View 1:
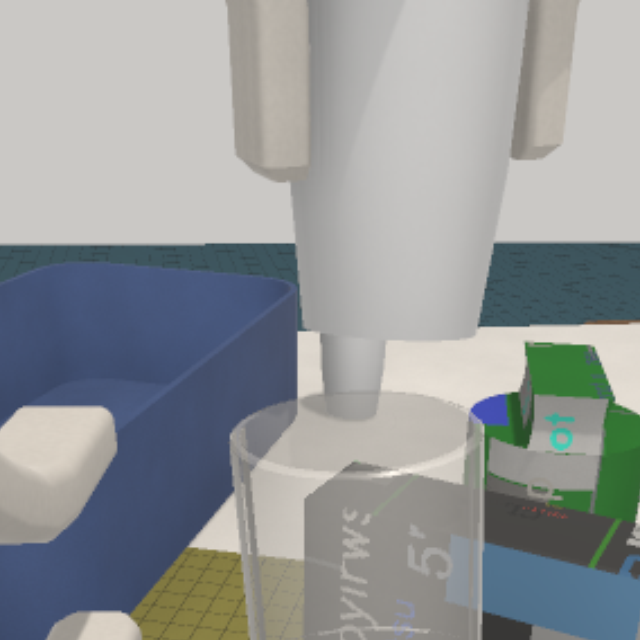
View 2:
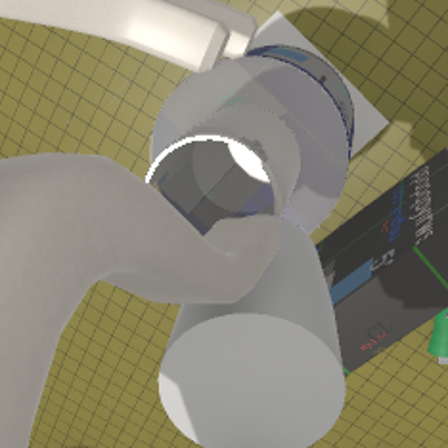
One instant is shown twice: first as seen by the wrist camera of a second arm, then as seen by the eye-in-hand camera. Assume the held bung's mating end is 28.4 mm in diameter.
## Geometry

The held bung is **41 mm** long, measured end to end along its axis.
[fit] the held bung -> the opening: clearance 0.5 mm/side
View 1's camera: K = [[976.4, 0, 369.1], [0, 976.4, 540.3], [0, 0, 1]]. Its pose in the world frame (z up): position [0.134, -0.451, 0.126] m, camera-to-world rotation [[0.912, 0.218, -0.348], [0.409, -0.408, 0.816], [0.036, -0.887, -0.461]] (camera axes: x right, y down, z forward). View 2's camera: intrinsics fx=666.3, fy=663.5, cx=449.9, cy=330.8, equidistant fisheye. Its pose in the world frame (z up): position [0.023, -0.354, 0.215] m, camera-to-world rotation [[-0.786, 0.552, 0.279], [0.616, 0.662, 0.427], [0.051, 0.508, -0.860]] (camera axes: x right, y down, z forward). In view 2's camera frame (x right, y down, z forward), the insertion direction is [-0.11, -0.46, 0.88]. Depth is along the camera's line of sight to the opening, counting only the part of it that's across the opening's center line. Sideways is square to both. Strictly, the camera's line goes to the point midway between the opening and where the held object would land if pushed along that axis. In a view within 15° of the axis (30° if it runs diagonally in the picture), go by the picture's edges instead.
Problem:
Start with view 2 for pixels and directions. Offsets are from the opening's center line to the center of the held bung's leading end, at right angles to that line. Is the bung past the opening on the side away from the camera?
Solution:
Yes
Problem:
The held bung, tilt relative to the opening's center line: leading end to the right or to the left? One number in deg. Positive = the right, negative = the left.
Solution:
-8.0
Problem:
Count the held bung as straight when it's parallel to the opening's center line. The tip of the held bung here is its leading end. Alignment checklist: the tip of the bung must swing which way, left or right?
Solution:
right
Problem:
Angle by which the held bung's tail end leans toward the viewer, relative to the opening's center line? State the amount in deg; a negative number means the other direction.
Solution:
-3.7
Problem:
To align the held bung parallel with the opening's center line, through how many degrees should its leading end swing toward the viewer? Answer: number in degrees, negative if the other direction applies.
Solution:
-3.7
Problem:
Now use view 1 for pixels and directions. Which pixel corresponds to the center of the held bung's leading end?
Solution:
[389, 329]
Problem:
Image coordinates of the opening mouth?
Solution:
[356, 428]
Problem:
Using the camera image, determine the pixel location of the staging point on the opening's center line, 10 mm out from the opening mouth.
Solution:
[353, 349]
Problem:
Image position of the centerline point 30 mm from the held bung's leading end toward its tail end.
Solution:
[401, 88]
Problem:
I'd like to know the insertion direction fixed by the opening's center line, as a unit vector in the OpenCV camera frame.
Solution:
[0.04, 0.90, 0.44]
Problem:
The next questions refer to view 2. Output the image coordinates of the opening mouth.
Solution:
[208, 205]
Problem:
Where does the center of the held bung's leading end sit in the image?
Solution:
[263, 265]
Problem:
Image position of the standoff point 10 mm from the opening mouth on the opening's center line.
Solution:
[198, 219]
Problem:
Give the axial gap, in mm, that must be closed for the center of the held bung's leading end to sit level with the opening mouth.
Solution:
8.3 mm
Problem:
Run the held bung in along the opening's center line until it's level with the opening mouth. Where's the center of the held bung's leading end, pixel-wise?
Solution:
[268, 251]
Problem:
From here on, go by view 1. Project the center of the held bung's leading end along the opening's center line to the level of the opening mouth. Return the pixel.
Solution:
[391, 388]
